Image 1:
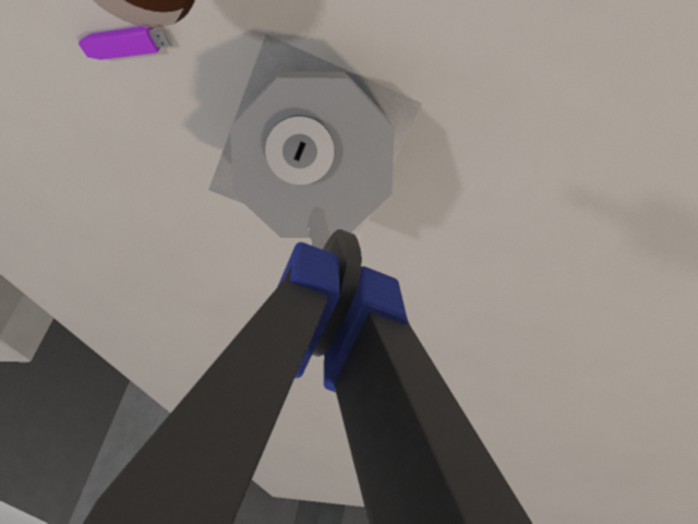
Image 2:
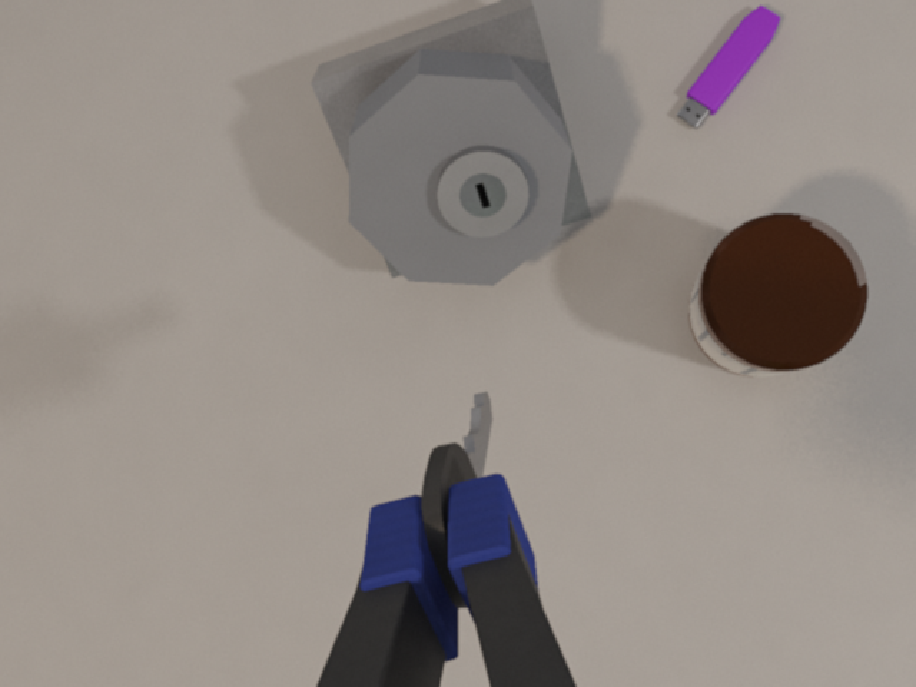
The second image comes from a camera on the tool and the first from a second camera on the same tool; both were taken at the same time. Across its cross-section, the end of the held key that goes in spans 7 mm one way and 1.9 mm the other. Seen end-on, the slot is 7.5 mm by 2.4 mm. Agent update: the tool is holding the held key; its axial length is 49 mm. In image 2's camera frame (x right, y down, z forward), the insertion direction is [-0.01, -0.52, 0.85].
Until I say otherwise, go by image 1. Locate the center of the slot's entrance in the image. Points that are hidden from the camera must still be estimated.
(299, 151)
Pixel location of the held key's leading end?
(313, 215)
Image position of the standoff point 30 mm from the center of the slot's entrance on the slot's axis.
(297, 169)
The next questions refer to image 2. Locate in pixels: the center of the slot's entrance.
(482, 195)
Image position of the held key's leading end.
(484, 396)
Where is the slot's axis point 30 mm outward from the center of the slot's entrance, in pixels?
(487, 241)
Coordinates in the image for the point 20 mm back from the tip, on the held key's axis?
(472, 457)
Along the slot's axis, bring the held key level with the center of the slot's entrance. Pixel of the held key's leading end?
(471, 212)
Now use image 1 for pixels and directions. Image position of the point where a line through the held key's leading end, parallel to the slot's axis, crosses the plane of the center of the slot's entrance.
(315, 146)
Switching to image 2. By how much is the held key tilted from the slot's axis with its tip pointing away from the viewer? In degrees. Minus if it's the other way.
3
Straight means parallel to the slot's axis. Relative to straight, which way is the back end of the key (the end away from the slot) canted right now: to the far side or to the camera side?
Camera side
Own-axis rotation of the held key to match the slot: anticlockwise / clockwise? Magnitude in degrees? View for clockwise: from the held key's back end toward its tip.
0°
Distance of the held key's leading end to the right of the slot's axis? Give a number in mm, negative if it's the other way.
-3.5
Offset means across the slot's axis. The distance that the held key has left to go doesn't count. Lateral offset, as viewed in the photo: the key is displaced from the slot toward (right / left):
Left
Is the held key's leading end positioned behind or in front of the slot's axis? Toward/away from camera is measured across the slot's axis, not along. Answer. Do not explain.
Behind
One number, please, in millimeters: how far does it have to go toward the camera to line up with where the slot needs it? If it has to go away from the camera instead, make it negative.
+4.8 mm
